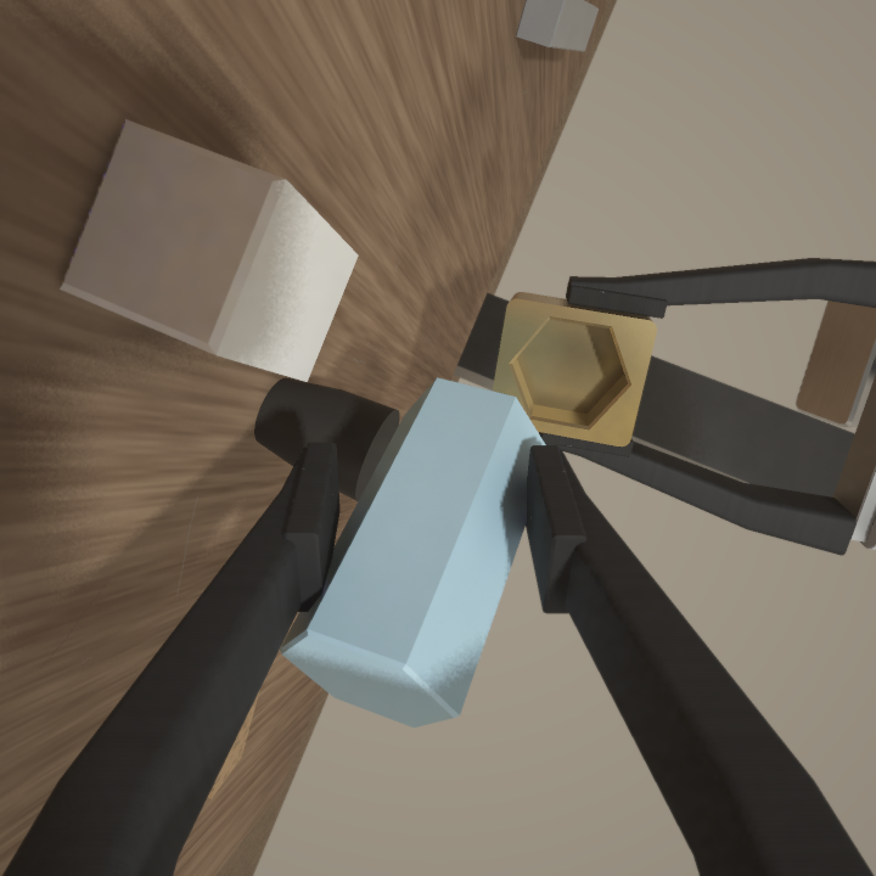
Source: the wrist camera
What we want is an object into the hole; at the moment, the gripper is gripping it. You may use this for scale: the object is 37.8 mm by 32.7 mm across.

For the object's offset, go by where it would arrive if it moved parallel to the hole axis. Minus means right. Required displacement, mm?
-22.7 mm

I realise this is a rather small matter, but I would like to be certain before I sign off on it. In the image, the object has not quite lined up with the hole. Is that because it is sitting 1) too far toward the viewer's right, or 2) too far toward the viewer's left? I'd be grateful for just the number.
2

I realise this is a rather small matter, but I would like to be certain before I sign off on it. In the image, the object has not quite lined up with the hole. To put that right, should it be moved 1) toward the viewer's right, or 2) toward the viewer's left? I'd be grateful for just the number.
1

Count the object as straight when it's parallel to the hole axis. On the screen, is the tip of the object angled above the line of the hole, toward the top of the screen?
Yes

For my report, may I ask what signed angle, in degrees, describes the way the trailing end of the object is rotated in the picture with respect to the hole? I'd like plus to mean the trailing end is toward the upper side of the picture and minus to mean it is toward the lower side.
-31°

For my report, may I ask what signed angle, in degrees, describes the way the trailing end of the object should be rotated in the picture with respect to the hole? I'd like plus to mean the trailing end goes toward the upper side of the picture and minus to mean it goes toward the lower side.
+31°

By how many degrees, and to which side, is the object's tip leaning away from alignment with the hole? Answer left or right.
12 degrees, right
